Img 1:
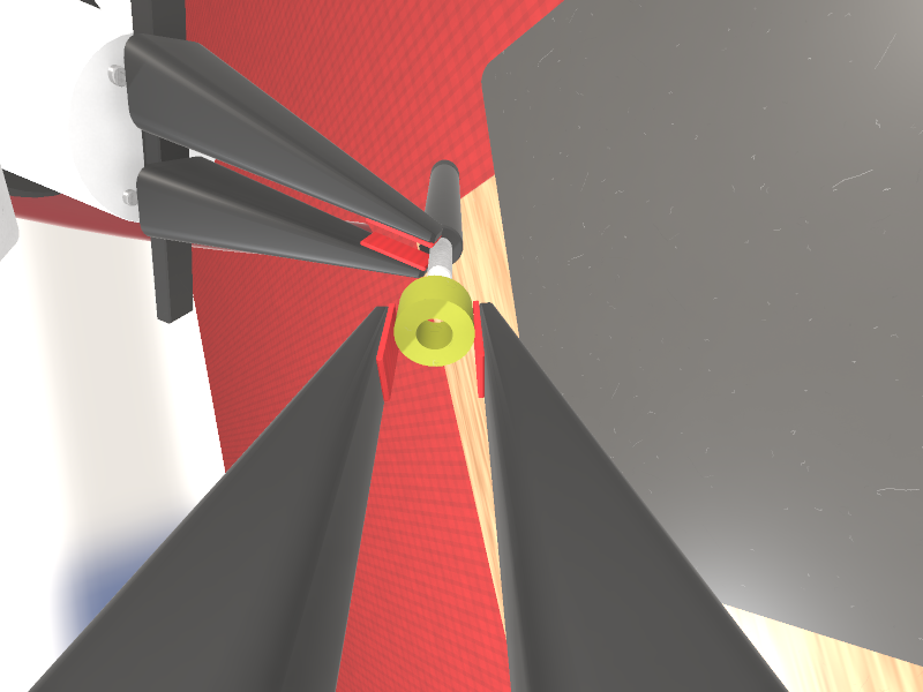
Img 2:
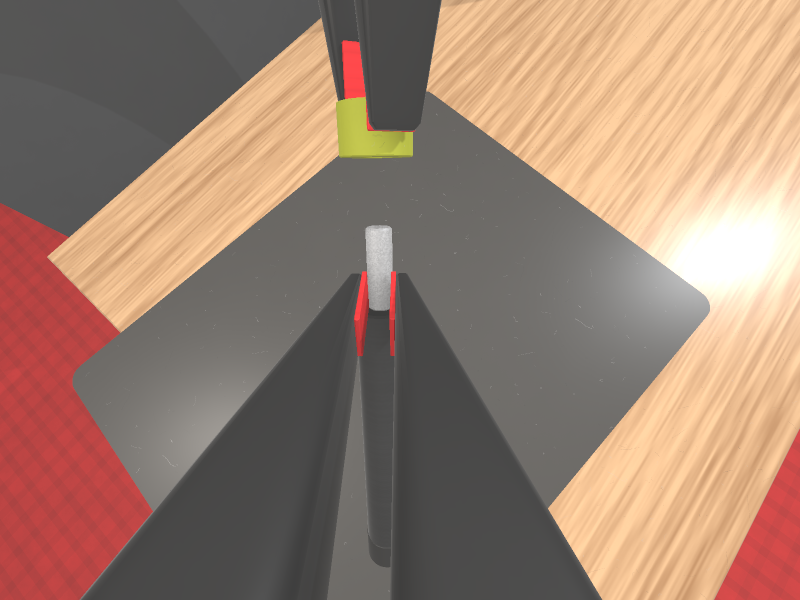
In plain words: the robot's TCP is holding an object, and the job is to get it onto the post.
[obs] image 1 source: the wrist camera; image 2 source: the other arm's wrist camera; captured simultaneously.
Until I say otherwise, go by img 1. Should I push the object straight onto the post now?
Yes. It's lined up and straight, so slide it straight on.
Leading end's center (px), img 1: (436,308)
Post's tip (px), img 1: (439,278)
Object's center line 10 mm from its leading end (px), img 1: (434,329)
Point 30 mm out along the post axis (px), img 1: (436,336)
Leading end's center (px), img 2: (376,157)
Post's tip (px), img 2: (378,226)
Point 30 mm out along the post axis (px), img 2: (374,102)
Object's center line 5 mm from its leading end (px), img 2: (375,135)
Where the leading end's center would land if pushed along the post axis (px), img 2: (378,227)
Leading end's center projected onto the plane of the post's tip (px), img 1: (437,277)
